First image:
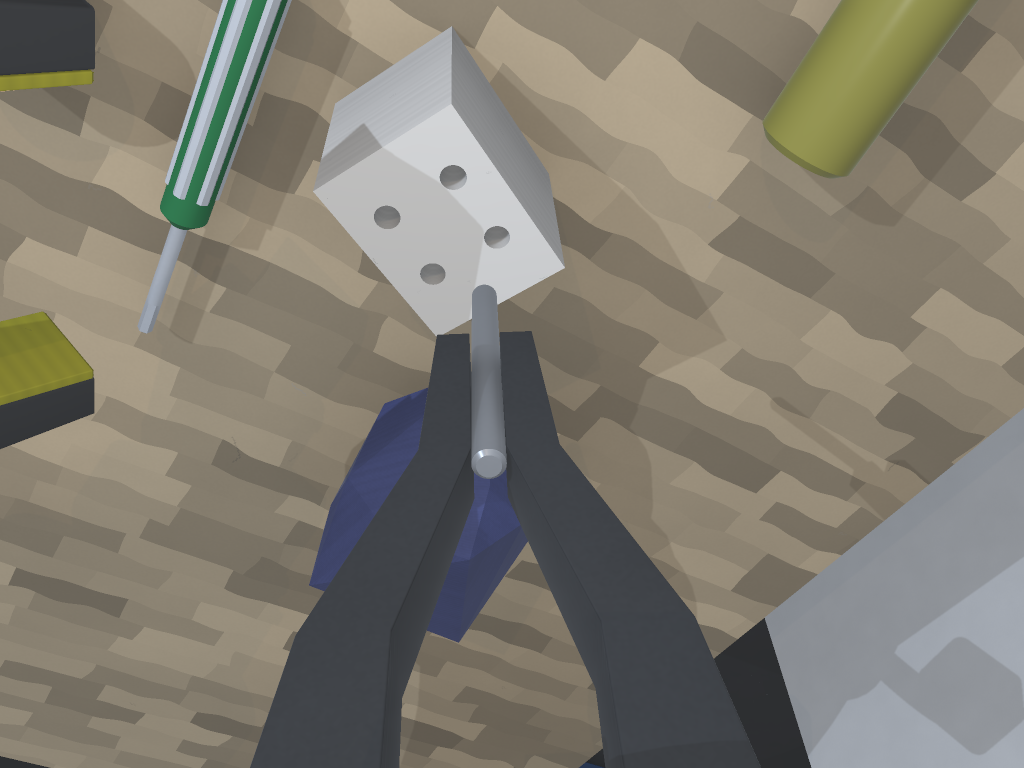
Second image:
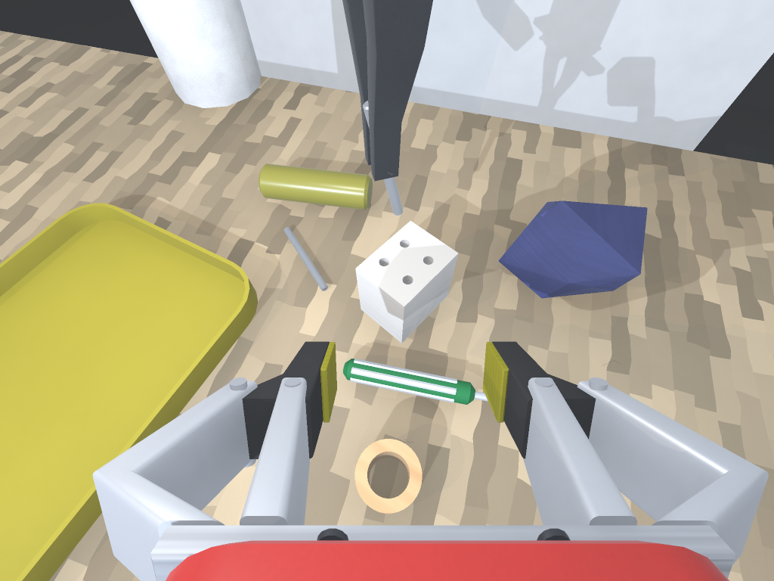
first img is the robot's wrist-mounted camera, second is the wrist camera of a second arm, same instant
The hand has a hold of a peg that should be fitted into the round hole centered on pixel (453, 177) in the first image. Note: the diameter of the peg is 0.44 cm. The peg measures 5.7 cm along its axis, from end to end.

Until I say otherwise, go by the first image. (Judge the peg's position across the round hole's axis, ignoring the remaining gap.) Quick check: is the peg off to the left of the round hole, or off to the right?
It's off to the right.
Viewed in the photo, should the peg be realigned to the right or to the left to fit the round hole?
Left
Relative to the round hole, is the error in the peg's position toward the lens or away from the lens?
Away from the lens
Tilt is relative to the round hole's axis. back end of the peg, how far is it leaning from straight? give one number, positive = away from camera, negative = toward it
-12°
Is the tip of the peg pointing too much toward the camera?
No
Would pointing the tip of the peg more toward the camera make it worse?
No
